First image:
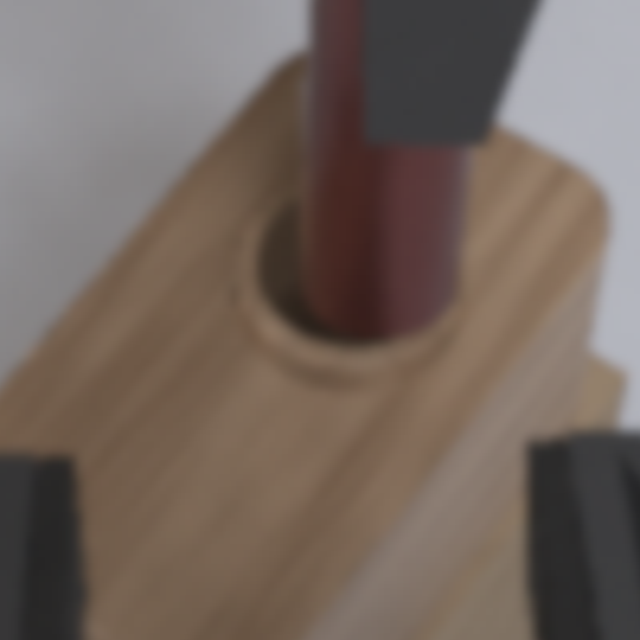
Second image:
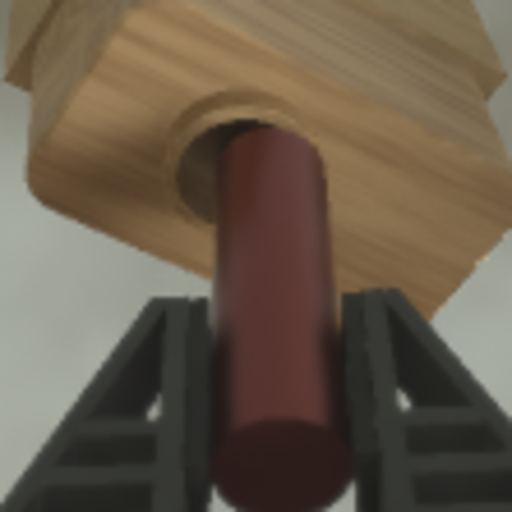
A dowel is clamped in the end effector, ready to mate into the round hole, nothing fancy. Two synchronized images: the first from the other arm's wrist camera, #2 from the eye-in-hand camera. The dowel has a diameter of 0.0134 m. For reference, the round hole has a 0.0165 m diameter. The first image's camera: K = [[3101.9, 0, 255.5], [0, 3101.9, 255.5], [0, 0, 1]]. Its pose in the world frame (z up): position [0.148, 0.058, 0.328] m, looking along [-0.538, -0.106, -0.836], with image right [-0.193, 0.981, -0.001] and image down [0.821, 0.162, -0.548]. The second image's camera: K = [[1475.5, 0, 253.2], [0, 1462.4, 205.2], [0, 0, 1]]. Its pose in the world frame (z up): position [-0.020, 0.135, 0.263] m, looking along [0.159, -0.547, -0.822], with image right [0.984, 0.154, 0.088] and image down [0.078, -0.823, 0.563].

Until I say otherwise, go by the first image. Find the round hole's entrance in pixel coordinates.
(352, 265)
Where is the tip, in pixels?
(379, 274)
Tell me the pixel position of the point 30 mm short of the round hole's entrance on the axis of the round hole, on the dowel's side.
(362, 49)
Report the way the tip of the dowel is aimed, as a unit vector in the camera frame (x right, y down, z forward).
[-0.01, 0.61, 0.79]
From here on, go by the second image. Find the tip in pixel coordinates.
(270, 174)
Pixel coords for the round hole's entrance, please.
(242, 175)
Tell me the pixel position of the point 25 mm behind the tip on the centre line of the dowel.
(275, 299)
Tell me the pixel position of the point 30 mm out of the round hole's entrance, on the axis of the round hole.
(265, 326)
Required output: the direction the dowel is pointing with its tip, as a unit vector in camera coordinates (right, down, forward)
[-0.01, -0.56, 0.83]
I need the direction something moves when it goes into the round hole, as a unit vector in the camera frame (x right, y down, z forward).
[-0.09, -0.56, 0.82]
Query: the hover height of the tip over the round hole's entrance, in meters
0.003 m
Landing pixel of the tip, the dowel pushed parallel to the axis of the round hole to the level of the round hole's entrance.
(267, 159)
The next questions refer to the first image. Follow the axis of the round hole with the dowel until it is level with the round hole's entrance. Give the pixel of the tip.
(378, 297)
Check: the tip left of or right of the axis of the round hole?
Right
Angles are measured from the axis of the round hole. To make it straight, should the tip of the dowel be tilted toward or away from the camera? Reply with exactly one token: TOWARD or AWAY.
AWAY
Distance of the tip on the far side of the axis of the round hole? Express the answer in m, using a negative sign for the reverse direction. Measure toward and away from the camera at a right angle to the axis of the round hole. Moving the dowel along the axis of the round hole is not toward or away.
-0.003
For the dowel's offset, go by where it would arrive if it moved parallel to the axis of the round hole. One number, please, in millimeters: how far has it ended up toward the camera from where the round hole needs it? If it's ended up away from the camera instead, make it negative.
+3 mm
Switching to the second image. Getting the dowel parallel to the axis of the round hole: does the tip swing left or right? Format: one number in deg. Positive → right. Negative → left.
-4
